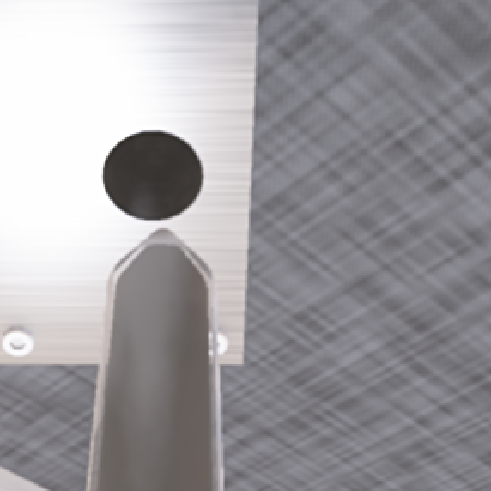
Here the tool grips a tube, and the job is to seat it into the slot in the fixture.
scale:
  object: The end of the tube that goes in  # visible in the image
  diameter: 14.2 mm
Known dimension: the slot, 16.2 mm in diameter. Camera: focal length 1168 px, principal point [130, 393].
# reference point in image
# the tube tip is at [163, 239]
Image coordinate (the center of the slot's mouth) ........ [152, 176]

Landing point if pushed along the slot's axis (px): [165, 151]

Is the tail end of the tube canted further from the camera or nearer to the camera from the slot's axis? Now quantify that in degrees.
0°

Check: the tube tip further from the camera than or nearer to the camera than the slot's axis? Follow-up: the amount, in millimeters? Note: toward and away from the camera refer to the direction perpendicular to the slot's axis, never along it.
4.4 mm nearer

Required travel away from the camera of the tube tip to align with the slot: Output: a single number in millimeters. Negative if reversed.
4.4
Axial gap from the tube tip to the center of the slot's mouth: 25.7 mm

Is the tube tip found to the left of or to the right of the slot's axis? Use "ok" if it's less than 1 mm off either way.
Right

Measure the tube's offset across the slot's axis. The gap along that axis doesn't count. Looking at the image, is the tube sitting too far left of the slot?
No
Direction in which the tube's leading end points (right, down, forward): [0.04, -0.63, 0.78]
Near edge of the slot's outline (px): [154, 129]
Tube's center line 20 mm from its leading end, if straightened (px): [160, 323]
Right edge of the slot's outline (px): [203, 178]
